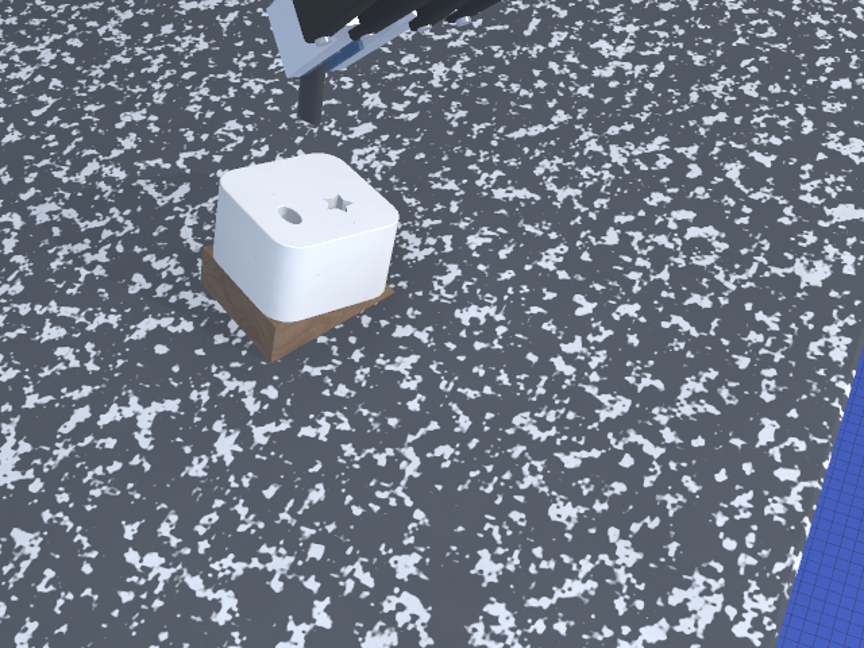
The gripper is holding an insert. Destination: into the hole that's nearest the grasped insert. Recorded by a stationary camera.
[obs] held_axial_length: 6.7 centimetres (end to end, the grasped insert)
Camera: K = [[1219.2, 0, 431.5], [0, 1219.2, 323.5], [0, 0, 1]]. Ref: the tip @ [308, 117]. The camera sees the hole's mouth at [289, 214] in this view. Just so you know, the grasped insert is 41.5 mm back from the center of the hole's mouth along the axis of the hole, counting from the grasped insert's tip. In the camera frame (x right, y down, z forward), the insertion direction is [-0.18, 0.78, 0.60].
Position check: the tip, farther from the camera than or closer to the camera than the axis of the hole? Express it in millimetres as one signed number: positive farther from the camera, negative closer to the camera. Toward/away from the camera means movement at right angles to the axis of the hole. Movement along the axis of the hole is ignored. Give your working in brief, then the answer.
Tip at [308, 117], hole at [289, 214]
Gap along the axis ≈ 41.5 mm
Pushed straight in, it lands at [294, 219]
Its miss has a component of 4.4 px closer to the camera
Scale that way ≈ 1.55 px/mm
Offset = 4.4 / 1.55 = 2.8 mm
Answer: -2.8

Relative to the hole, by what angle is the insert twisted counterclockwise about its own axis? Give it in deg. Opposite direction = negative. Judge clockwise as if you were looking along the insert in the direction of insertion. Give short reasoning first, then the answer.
Across its tip, its midline runs from [301, 119] to [316, 115]
Matched to the hole, that would run from [301, 119] to [316, 115]
So it's rolled about 0°
Answer: 0

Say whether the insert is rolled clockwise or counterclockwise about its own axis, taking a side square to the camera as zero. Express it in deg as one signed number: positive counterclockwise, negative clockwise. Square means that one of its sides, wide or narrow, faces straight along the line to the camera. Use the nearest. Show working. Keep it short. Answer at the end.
Across its tip, its midline runs from [301, 119] to [316, 115]
Square to the camera, that would run from [299, 116] to [318, 118]
So it's rolled about 34° counterclockwise
Answer: 34

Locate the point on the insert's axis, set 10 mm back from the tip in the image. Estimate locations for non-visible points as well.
[311, 90]

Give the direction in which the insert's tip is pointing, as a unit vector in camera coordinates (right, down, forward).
[-0.13, 0.76, 0.63]

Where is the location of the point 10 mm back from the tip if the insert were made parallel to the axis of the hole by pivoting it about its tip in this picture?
[312, 90]
